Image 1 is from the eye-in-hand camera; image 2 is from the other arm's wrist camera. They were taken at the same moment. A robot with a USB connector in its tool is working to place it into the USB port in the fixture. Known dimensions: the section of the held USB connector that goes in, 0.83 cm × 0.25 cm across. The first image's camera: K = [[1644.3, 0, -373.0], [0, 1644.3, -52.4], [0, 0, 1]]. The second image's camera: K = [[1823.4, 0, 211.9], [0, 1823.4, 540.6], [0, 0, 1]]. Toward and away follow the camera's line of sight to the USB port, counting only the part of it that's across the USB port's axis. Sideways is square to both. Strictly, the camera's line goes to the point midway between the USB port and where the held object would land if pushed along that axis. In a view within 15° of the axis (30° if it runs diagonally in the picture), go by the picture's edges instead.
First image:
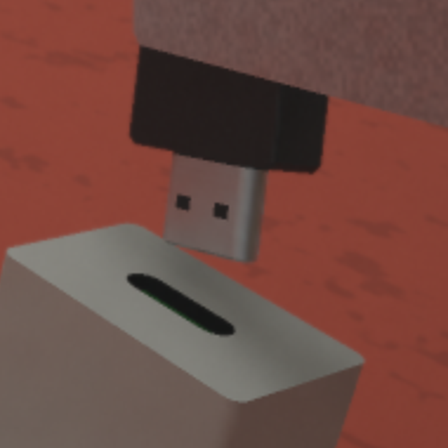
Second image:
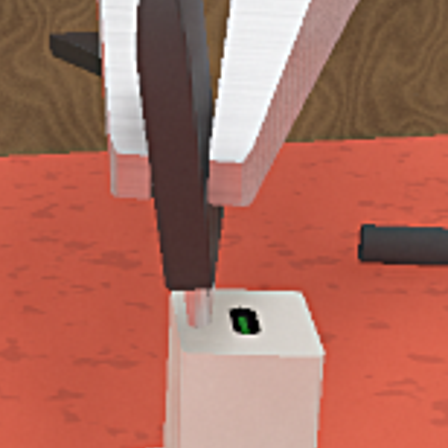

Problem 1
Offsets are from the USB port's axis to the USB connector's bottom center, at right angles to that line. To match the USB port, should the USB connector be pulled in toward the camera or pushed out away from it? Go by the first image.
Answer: Pulled in
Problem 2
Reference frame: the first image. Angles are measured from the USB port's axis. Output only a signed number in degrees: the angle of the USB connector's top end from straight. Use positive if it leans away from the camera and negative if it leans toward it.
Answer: 17
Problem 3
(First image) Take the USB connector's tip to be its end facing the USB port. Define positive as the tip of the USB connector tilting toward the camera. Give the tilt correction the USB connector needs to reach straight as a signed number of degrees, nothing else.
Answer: -17
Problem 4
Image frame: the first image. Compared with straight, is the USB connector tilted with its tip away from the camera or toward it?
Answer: It's tilted with its tip toward the camera.
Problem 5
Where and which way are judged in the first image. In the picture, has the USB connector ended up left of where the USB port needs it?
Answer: No
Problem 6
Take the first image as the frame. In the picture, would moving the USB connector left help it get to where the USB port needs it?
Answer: Yes
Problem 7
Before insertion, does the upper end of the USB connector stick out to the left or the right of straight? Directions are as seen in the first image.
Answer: left
